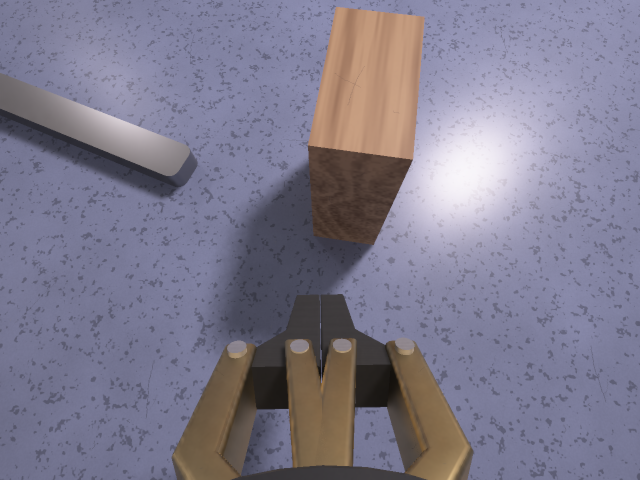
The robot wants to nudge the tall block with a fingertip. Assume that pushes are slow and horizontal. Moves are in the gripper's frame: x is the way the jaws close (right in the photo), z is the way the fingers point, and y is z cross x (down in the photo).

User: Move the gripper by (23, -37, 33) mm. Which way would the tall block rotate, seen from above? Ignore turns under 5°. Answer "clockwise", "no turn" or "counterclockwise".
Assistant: counterclockwise

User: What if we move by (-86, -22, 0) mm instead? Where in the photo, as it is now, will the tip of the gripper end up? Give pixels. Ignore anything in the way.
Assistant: (35, 256)

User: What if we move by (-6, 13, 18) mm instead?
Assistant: (306, 313)
